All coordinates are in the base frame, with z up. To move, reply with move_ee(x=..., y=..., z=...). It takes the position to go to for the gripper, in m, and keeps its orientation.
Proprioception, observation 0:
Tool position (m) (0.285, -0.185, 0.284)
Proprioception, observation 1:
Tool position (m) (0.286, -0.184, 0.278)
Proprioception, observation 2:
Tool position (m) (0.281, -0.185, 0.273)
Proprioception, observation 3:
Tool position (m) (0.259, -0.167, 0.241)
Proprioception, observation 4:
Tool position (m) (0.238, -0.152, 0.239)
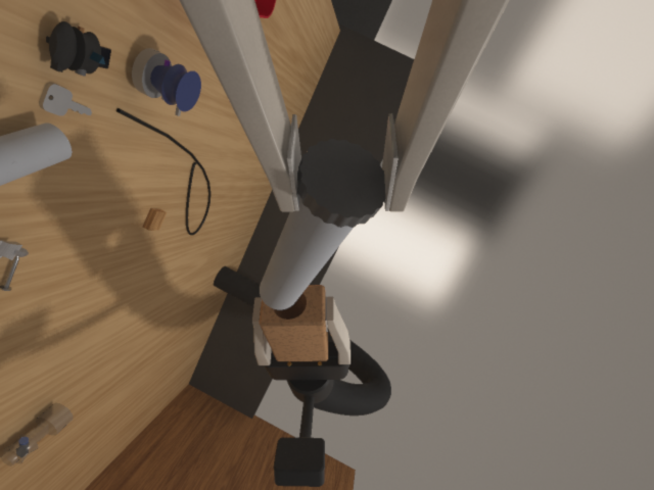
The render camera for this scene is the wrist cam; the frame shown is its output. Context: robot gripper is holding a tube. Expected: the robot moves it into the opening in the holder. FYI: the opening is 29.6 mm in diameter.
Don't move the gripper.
move_ee(x=0.238, y=-0.152, z=0.239)
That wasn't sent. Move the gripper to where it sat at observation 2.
move_ee(x=0.281, y=-0.185, z=0.273)
